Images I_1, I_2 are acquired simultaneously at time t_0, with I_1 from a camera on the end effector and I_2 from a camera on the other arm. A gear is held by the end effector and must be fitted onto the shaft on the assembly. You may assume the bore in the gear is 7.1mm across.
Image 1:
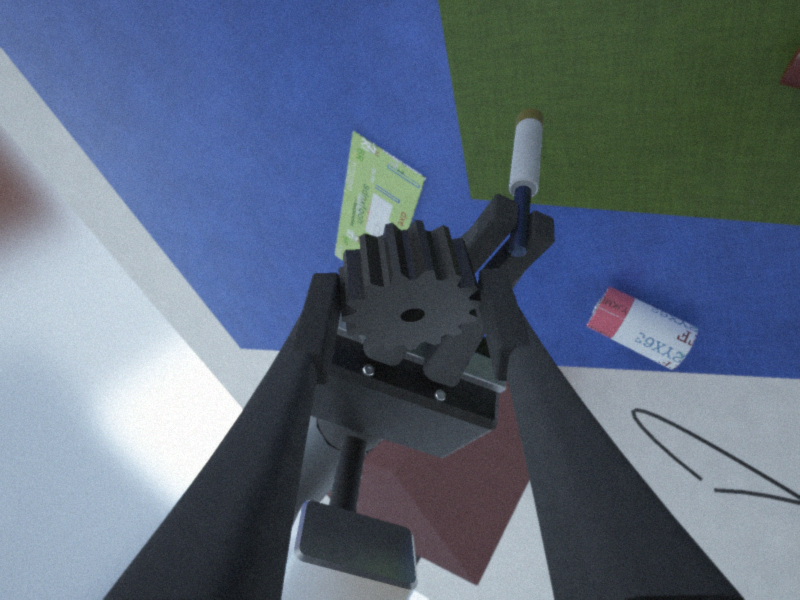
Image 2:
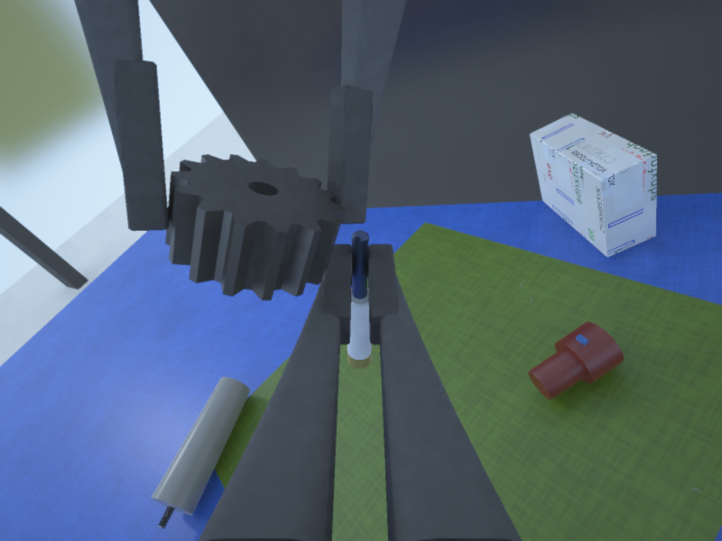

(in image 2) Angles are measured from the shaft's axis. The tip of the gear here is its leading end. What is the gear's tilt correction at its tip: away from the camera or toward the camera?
The tip needs 7.6° away from the camera.

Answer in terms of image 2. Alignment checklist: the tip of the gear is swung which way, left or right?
left

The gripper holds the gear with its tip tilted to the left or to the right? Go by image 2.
The tip is tilted to the left.

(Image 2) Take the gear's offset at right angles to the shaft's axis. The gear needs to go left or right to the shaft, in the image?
Right

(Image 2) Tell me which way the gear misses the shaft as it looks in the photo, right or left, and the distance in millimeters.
Left, 30.4 millimeters

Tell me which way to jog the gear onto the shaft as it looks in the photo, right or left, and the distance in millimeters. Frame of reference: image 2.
Right, 30.4 millimeters

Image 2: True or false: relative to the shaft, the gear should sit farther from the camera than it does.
True

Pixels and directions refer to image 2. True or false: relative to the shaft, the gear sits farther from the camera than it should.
False
